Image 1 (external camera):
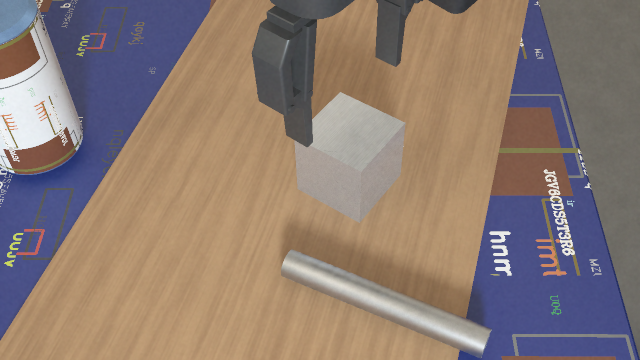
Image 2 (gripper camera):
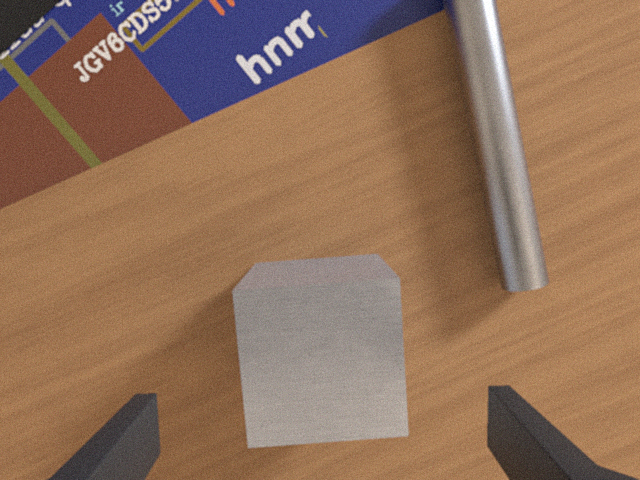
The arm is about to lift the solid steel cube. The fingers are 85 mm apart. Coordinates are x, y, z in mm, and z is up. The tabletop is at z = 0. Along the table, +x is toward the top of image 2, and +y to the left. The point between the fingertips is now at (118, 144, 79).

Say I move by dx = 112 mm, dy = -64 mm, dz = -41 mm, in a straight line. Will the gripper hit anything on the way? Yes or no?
No

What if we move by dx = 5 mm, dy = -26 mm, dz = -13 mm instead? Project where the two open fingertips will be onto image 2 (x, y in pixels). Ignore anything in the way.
(263, 383) and (560, 377)

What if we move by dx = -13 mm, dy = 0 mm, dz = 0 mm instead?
(160, 470) and (485, 462)

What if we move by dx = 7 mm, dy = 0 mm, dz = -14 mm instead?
(175, 373) and (469, 366)

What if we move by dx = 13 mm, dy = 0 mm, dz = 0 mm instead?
(156, 374) and (489, 367)
